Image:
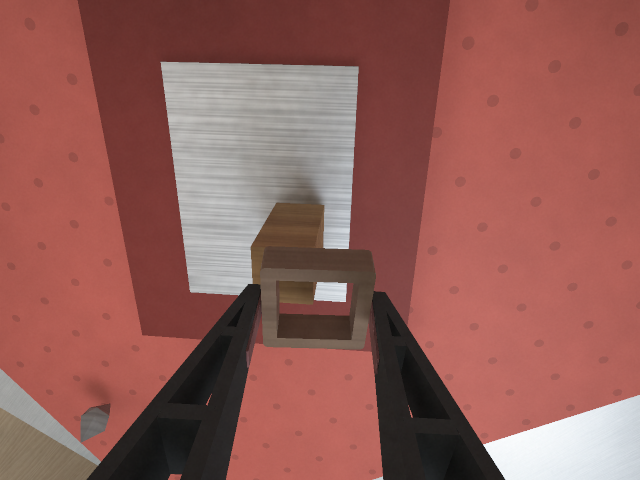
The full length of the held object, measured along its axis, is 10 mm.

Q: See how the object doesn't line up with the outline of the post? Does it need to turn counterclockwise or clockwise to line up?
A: counterclockwise
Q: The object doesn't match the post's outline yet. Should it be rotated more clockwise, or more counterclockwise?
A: It should be rotated more counterclockwise.
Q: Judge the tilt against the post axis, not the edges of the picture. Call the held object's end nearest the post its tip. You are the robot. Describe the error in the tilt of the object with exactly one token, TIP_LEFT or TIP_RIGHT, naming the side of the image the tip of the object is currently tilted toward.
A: TIP_LEFT
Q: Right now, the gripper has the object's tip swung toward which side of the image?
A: Left
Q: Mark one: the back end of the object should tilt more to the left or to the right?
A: left
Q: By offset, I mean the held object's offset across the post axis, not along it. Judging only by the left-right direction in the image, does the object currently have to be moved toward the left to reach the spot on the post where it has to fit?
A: Yes
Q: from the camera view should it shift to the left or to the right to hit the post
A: to the left
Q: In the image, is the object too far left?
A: No
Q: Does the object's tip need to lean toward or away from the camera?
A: It needs to lean away from the camera.
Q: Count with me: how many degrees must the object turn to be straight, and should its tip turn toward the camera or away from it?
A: 9 degrees, away from the camera.
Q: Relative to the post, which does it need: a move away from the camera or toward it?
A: away
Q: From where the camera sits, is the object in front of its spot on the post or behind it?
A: in front
